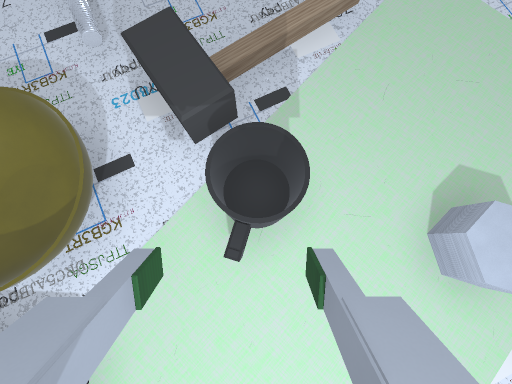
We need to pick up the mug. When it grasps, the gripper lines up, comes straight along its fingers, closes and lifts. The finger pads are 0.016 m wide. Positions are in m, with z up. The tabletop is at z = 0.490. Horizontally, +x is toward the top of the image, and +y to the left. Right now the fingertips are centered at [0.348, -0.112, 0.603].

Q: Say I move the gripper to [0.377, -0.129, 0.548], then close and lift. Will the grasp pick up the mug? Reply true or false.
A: true

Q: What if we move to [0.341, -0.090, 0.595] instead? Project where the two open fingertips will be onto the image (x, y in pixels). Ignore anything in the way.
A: [125, 273] and [261, 273]

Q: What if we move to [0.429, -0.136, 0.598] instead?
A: [216, 119] and [339, 119]
